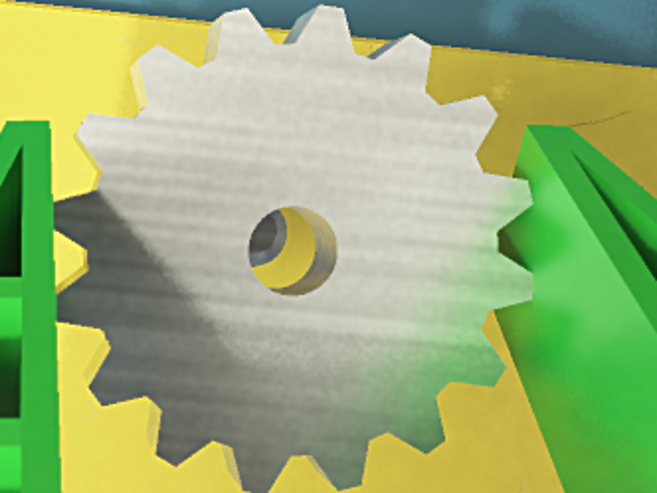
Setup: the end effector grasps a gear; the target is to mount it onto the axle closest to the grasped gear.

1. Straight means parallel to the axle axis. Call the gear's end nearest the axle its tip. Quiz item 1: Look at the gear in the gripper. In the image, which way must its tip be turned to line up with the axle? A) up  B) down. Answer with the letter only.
B

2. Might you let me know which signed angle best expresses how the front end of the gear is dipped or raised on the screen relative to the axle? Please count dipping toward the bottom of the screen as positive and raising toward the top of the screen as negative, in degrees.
-6°

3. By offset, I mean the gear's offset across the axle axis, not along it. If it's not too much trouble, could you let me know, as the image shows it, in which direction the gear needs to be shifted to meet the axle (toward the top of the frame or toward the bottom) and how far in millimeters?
Toward the top of the frame, 2 mm
